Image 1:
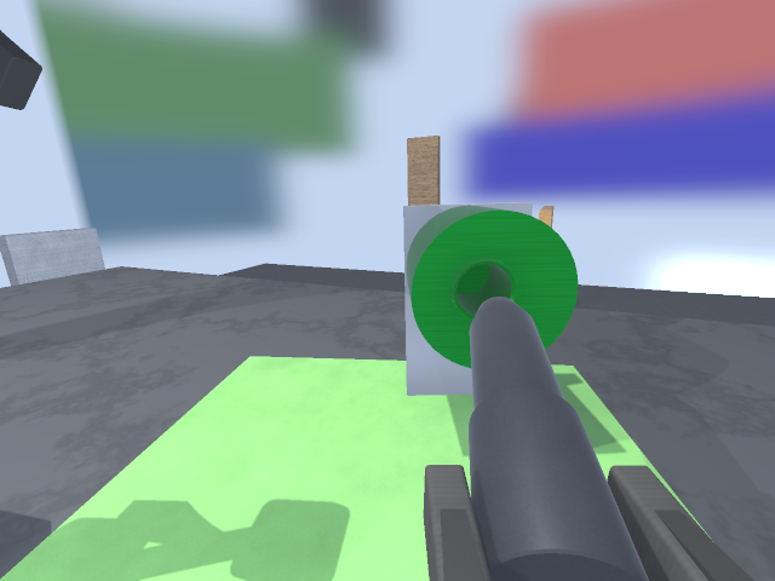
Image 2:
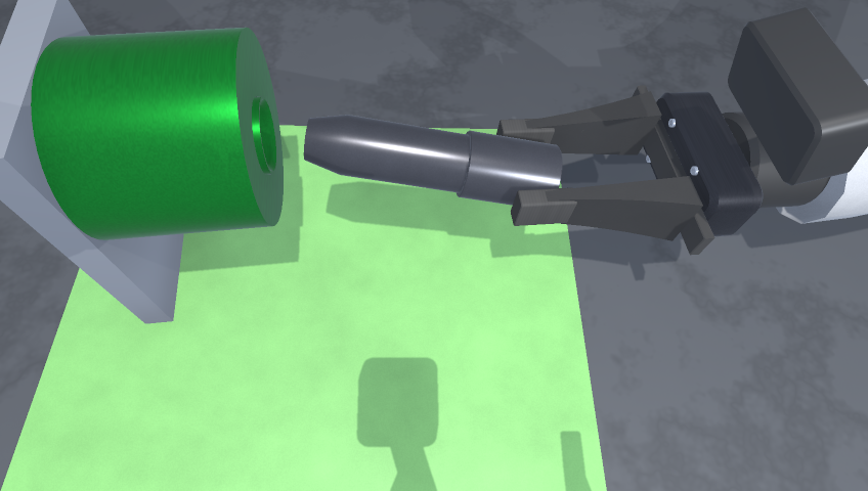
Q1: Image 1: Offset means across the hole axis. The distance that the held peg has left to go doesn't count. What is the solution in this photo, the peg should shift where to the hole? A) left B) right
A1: A
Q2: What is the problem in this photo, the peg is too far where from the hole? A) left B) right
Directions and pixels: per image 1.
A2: B
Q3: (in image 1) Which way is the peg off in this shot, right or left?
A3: It's off to the right.
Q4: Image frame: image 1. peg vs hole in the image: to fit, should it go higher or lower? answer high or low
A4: high
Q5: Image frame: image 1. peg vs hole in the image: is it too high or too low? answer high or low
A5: low
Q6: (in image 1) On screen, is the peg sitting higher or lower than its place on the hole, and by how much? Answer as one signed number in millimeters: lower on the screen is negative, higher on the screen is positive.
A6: -8.1 mm
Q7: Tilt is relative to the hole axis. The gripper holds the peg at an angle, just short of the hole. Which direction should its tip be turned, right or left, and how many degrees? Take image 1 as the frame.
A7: Left, 9 degrees
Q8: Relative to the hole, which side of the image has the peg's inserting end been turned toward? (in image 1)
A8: Right
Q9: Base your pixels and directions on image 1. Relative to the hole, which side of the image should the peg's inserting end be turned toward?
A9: Left
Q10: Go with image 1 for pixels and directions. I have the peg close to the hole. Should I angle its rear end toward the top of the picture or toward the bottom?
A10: Top
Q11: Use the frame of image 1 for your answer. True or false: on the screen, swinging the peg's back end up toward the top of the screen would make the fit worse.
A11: False
